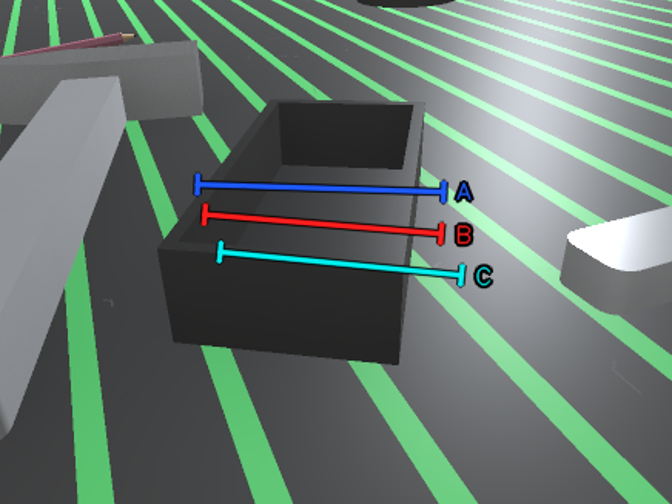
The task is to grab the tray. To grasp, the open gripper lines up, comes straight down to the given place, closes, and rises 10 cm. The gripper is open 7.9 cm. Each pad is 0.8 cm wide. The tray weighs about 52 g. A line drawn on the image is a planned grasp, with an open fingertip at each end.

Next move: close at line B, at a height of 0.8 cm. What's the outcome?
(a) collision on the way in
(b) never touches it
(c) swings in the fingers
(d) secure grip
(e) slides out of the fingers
d
